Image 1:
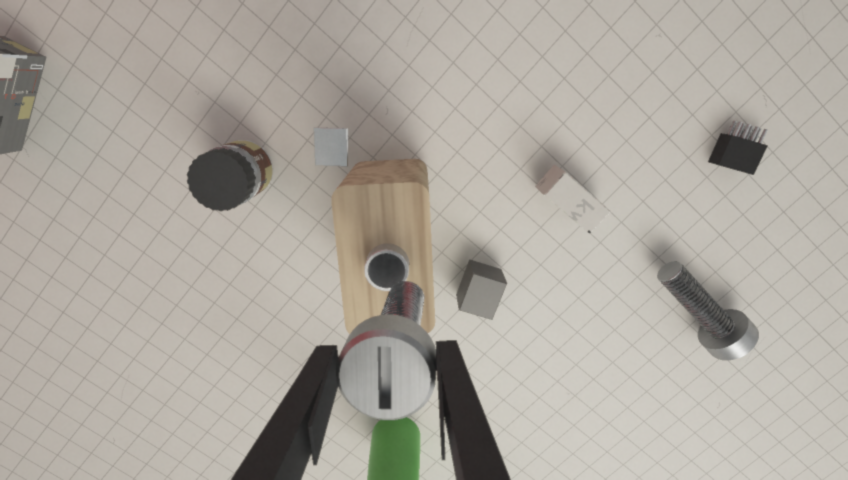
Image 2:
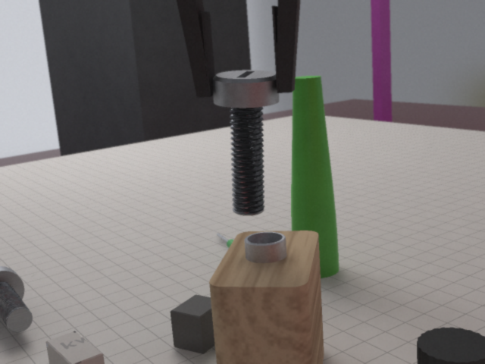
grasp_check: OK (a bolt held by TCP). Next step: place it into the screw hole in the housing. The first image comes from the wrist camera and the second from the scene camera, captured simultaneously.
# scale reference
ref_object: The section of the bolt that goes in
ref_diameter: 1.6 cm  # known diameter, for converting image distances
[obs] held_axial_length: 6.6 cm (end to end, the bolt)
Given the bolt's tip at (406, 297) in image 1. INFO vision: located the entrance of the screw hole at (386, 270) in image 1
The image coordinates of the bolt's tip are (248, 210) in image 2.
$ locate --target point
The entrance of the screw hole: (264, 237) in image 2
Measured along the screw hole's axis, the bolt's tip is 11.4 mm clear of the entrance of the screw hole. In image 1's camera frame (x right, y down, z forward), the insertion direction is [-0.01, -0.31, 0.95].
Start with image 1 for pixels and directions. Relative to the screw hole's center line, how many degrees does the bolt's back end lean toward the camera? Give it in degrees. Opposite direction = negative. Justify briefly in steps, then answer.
Leading end at (406, 297)
50 mm back along its center line: (391, 352)
If it were straight, that would be at (401, 361)
The difference has a component of 6.9 px toward the camera
At about 2.66 px/mm, that's 6.9 / 2.66 = 2.6 mm
Its back end leans asin(2.6 / 50) = 3° that way, so its leading end points away from the camera
Answer: 3
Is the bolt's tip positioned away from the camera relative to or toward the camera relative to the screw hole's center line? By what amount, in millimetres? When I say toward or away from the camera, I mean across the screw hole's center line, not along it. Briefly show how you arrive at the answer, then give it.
Image 1: leading end at (406, 297), screw hole at (386, 270)
Image 2: leading end at (248, 210), screw hole at (264, 237)
Let g be the gap along the axis, d the offset away from image 1's camera, and s the offset to the right in image 1
s ≈ 9.9 mm
In image 1 it looks 9.7 mm out along the axis: 0.37 g + 0.93 d - 0.06 s = 9.7
In image 2 it looks 13.8 mm out along the axis: 0.95 g + 0.3 d + 0.11 s = 13.8
Solving: g = 11.3 mm, d = 6.6 mm
Answer: Away, 6.6 mm
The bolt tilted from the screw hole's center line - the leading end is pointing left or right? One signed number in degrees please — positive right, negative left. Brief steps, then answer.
Leading end at (406, 297)
50 mm back along its center line: (391, 352)
If it were straight, that would be at (401, 361)
The difference has a component of 11.3 px left
At about 3.03 px/mm, that's 11.3 / 3.03 = 3.7 mm
Its back end leans asin(3.7 / 50) = 4° that way, so its leading end points right
Answer: 4
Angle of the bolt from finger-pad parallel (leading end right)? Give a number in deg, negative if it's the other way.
4
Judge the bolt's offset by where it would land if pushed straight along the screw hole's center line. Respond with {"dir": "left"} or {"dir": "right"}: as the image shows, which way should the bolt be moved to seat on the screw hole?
{"dir": "left"}
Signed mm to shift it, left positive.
9.9 mm
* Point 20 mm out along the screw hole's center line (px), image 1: (383, 289)
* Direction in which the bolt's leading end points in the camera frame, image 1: [0.06, -0.25, 0.97]
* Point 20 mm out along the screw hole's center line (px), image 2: (262, 197)
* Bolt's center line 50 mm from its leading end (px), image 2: (246, 109)
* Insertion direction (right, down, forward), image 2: [0.07, 0.97, 0.23]
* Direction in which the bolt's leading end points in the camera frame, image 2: [0.02, 0.95, 0.31]
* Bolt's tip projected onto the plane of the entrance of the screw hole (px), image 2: (250, 232)
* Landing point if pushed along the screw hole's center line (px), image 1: (406, 286)
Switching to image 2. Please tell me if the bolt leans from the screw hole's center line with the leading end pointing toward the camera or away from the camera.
Away
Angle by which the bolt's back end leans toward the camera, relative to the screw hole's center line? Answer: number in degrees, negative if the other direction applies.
4
